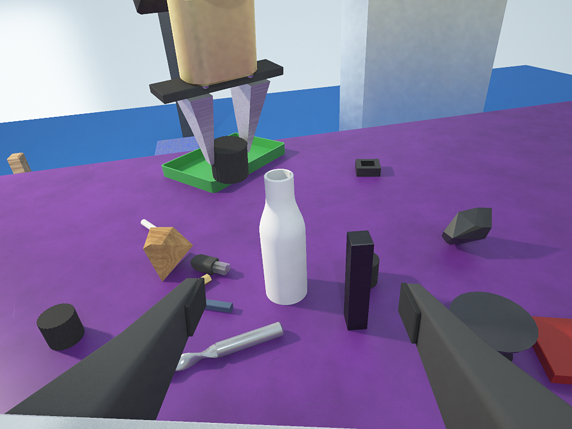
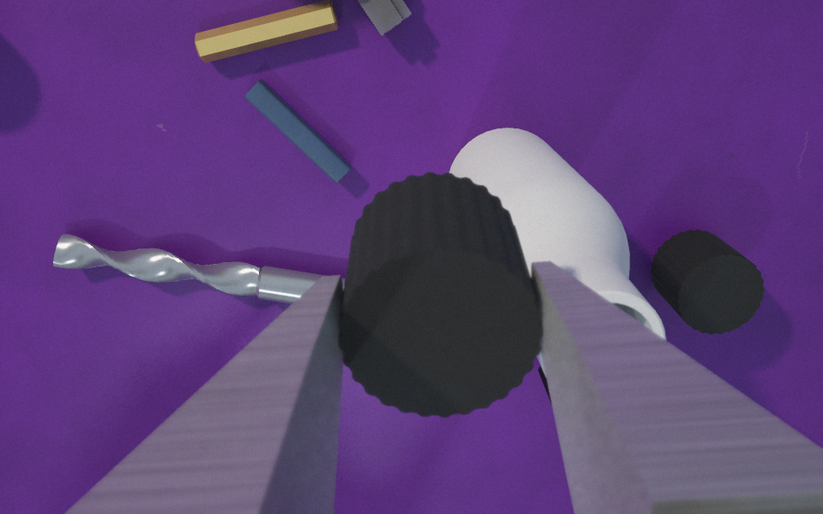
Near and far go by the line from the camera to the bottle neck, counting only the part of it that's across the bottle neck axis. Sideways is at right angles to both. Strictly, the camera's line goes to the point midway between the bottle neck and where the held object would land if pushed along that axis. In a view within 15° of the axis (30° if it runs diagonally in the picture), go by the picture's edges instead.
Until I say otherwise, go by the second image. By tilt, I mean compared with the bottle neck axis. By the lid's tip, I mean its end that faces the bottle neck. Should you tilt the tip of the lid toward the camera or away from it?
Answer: away
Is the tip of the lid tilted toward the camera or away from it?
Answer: toward
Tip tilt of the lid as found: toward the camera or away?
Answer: As found, the tip is tilted 7° toward the camera.
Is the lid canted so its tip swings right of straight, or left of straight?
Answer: Right
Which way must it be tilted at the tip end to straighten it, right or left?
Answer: left
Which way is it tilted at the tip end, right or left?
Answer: right
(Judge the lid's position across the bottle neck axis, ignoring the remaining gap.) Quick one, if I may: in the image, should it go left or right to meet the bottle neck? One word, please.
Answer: right
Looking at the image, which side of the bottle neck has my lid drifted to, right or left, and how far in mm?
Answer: Left, 20.9 mm
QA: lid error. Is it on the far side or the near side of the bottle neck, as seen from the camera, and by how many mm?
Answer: Near side, 32.6 mm
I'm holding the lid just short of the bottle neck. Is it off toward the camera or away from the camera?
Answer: It's off toward the camera.
